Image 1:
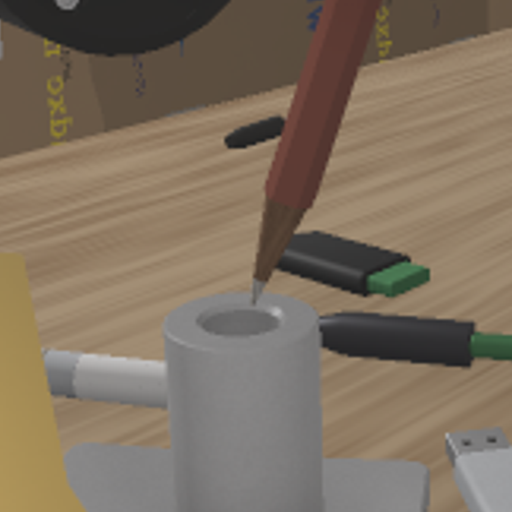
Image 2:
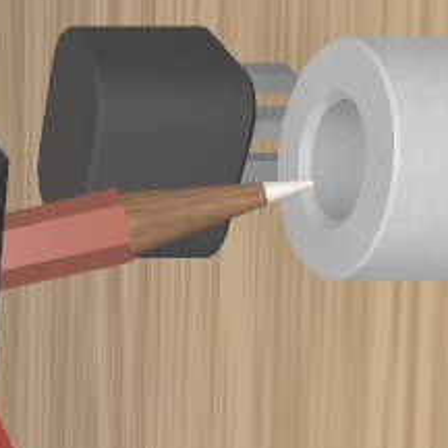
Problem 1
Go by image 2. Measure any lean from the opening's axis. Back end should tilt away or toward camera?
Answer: toward
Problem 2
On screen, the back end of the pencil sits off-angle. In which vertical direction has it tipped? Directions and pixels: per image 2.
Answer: Down
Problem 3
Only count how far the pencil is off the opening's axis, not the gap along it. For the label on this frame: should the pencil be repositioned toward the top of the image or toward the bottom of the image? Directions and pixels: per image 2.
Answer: Top
